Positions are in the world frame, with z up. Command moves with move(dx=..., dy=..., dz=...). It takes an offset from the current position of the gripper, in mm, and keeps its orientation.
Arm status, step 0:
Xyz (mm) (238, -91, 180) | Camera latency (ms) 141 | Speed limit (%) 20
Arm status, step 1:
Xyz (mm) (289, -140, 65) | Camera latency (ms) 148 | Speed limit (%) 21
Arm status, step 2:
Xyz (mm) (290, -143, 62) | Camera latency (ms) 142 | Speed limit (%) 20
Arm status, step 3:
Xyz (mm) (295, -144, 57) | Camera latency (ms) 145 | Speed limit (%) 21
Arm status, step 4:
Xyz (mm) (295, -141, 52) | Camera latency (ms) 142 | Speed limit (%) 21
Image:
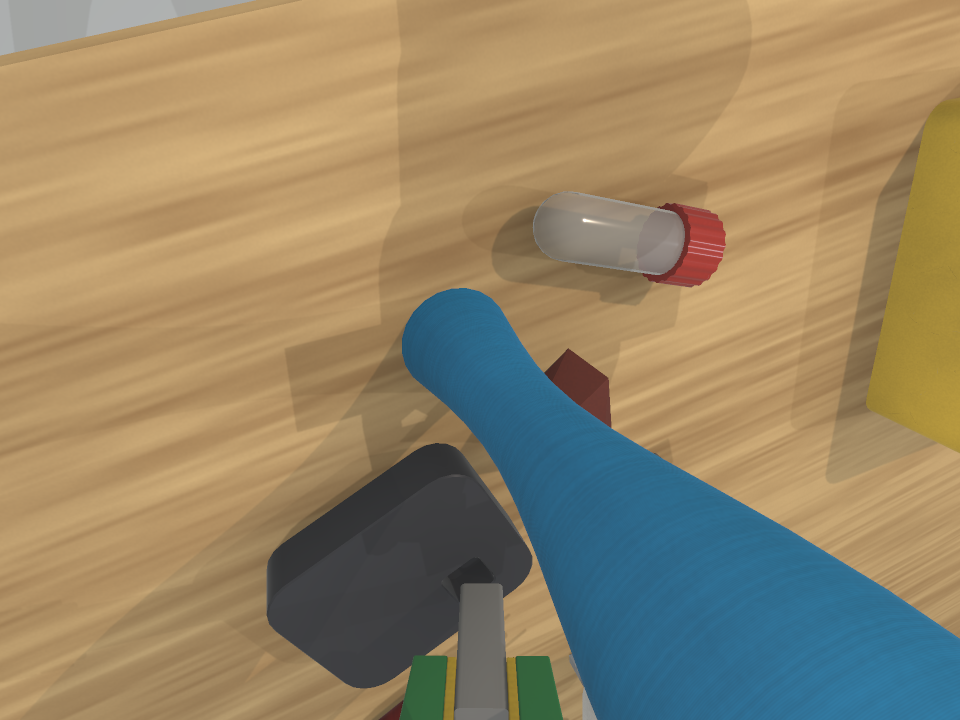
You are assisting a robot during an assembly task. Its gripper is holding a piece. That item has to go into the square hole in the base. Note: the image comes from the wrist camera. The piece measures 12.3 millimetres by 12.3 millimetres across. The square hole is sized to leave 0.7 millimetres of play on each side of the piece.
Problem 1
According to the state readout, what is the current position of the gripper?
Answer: (295, -141, 52)

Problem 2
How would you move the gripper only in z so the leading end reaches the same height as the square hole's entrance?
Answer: move(dx=0, dy=0, dz=-9)

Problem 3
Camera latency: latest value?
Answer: 142 ms

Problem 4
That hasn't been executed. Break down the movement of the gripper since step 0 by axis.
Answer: (57, -50, -128)
